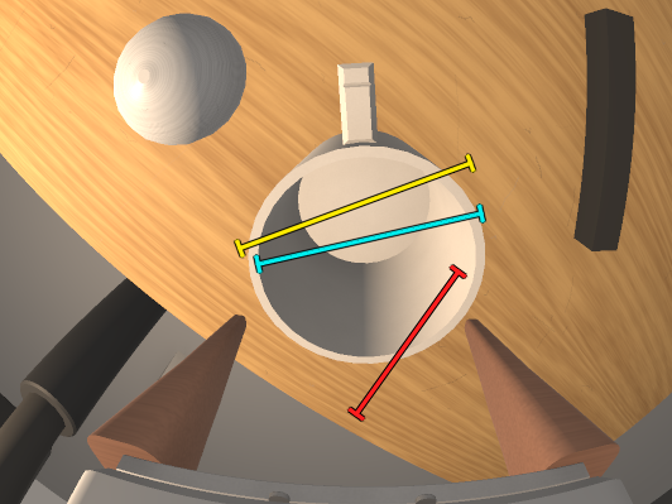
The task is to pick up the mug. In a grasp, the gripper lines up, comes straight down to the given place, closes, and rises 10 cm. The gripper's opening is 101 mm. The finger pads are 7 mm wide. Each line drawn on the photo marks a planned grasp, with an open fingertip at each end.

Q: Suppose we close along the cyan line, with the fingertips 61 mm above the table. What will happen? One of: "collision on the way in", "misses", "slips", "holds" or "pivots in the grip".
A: holds
